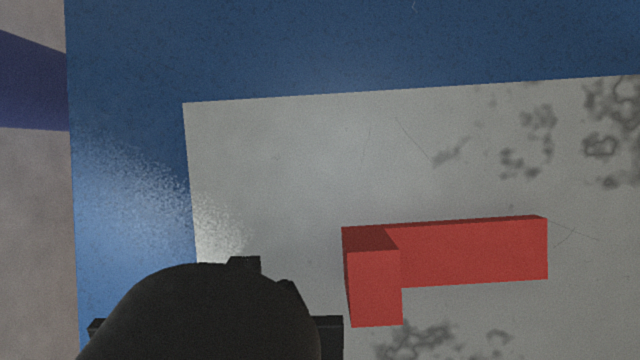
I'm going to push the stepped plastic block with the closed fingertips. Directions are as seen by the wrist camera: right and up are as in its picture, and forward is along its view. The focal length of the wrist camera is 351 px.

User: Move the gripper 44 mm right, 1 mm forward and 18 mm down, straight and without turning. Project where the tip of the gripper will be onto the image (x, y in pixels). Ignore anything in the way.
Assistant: (335, 299)

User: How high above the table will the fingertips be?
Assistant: 12 mm

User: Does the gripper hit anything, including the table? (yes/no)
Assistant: yes
